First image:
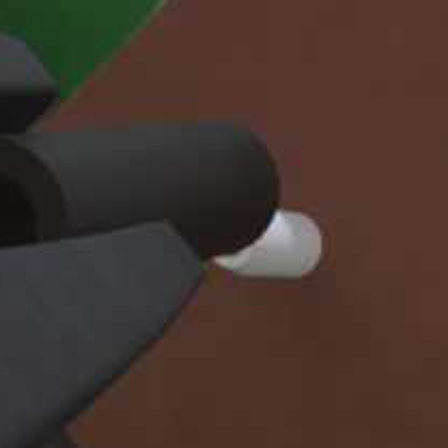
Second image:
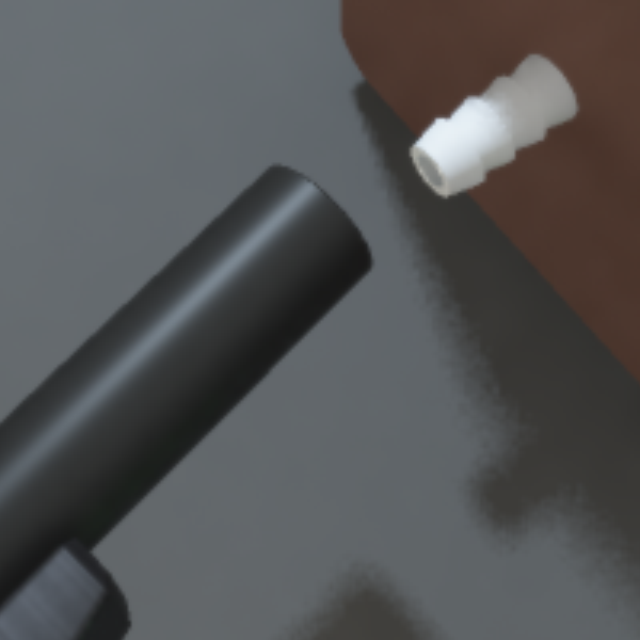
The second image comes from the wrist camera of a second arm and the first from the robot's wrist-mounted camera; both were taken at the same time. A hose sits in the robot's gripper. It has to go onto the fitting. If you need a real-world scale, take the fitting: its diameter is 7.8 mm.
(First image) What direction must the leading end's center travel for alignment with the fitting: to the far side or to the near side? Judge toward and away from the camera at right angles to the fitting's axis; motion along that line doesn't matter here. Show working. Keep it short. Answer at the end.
The first image: leading end at (218, 188), fitting at (231, 239)
The second image: leading end at (321, 217), fitting at (430, 171)
Let g be the gap along the axis, d the offset away from the first image's camera, and s the offset downward in the first image
s ≈ -5.2 mm
In the first image it looks 1.8 mm out along the axis: 0.45 g + 0.89 d + 0.03 s = 1.8
In the second image it looks 10.8 mm out along the axis: 0.94 g + 0.29 d + 0.15 s = 10.8
Solving: g = 13.8 mm, d = -4.8 mm
So: Far side
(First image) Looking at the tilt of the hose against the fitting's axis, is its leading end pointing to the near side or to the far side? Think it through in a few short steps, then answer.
Leading end at (218, 188)
30 mm back along its center line: (89, 209)
If it were straight, that would be at (59, 163)
The difference has a component of 33.3 px to the near side
At about 9.94 px/mm, that's 33.3 / 9.94 = 3.4 mm
Its rear end leans asin(3.4 / 30) = 7° that way, so its leading end points to the far side
So: Far side
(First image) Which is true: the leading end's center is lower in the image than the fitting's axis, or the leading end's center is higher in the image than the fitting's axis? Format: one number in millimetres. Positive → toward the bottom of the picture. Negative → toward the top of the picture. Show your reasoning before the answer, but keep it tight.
Leading end at (218, 188), fitting at (231, 239)
Gap along the axis ≈ 13.8 mm
Pushed straight on, it lands at (275, 196)
Its miss has a component of 47.7 px toward the top of the picture
Scale that way ≈ 9.19 px/mm
Offset = 47.7 / 9.19 = 5.2 mm
So: -5.2
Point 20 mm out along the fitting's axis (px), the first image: (141, 230)
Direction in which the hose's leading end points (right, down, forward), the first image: [0.37, -0.01, 0.93]
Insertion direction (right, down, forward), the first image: [0.46, 0.12, 0.88]
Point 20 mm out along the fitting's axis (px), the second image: (270, 284)
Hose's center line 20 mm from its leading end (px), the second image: (168, 366)
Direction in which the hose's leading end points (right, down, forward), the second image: [0.69, -0.66, 0.29]
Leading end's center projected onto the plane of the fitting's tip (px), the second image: (435, 138)
